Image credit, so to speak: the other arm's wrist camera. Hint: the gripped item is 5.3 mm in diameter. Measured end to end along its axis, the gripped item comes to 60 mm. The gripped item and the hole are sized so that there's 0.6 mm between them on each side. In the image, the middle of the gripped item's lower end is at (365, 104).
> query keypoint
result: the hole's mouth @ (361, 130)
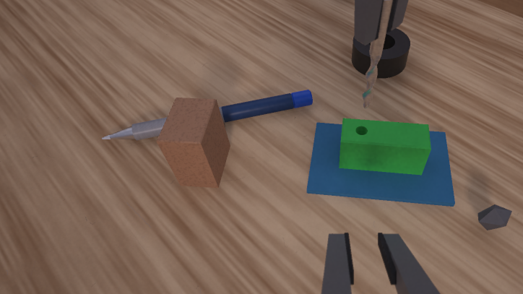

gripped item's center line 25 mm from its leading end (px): (372, 67)
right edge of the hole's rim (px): (367, 131)
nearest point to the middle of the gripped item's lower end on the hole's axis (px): (365, 102)
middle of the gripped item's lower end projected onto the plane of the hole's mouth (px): (362, 132)
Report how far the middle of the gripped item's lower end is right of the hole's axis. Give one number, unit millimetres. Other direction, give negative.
0.4
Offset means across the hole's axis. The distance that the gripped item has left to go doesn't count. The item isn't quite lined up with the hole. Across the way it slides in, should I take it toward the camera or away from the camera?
away
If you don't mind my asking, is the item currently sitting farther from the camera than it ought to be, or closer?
closer
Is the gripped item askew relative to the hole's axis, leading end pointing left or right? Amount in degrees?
2° left
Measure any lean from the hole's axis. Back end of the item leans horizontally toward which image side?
Right
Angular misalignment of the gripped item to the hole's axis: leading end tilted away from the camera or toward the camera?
away
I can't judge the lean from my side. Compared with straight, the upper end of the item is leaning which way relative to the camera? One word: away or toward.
toward
